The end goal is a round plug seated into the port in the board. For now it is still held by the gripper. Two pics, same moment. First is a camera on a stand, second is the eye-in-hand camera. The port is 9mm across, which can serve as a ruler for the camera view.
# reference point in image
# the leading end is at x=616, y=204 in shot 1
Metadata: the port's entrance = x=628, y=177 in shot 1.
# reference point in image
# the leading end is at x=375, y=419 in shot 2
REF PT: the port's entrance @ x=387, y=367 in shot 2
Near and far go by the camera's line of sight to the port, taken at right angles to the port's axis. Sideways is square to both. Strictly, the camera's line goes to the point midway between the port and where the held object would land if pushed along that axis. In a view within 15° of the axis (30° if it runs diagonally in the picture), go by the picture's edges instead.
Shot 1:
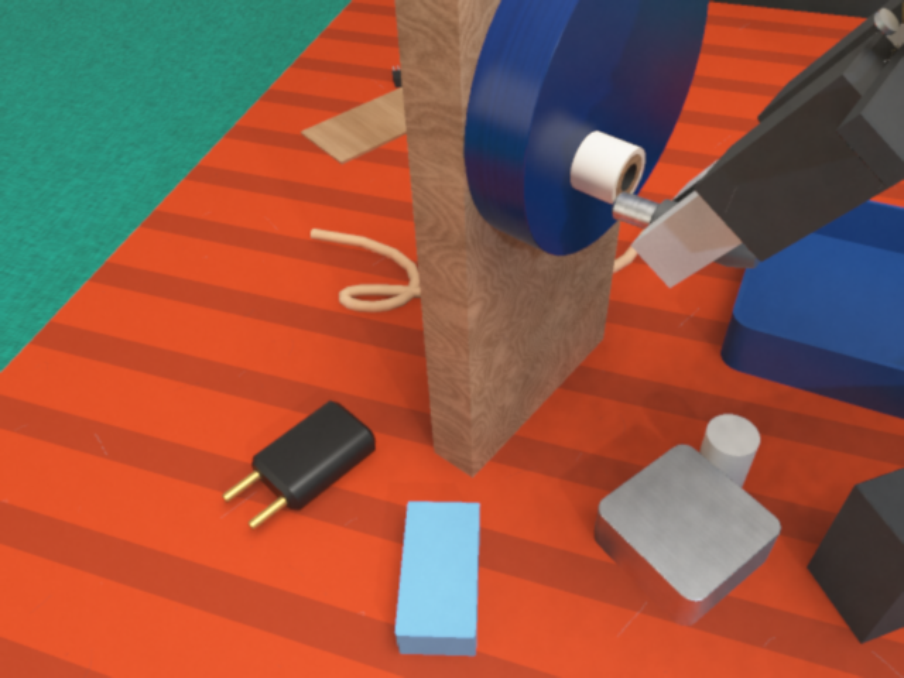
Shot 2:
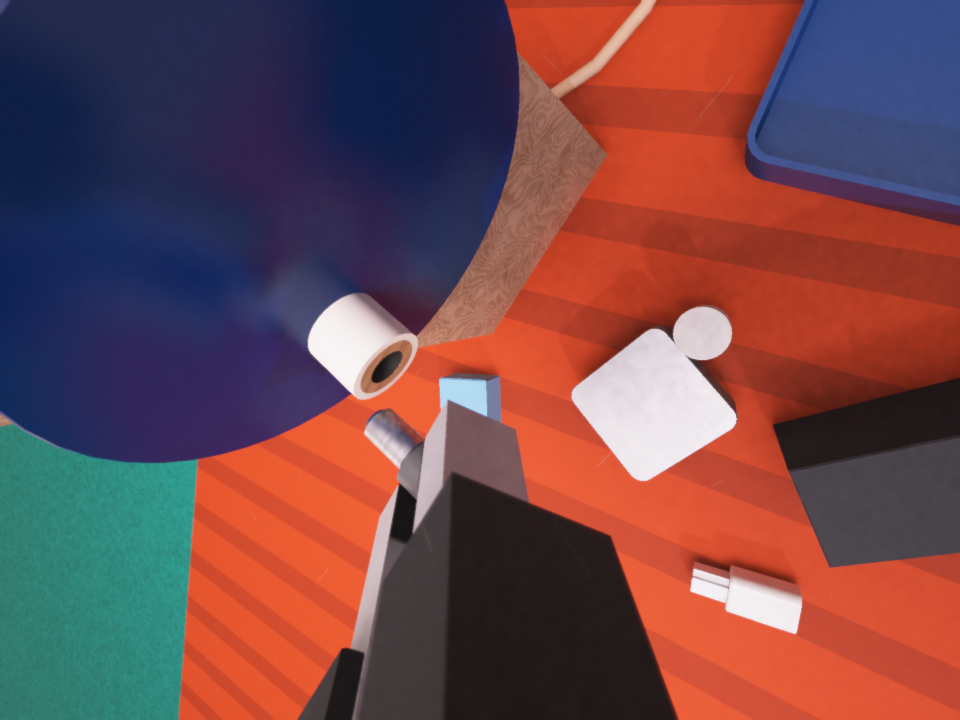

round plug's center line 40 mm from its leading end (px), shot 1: x=747, y=250
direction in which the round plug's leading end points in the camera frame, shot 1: [-0.80, -0.39, 0.46]
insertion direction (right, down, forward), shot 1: [-0.77, -0.44, 0.46]
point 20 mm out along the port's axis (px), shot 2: x=452, y=427
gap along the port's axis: 3.5 mm
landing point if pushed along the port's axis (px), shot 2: x=365, y=409
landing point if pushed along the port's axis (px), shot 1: x=606, y=199
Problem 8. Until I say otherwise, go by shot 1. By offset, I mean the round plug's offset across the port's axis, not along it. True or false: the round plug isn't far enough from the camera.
True
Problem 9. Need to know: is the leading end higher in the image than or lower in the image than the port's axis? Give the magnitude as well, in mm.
lower, 8.5 mm
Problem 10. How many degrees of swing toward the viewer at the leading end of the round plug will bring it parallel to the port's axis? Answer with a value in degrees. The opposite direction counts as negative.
-1
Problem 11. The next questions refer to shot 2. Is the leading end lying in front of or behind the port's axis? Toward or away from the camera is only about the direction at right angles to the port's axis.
behind
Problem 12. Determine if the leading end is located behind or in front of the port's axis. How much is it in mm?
behind, 7.9 mm
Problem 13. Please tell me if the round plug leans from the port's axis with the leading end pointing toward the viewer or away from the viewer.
away
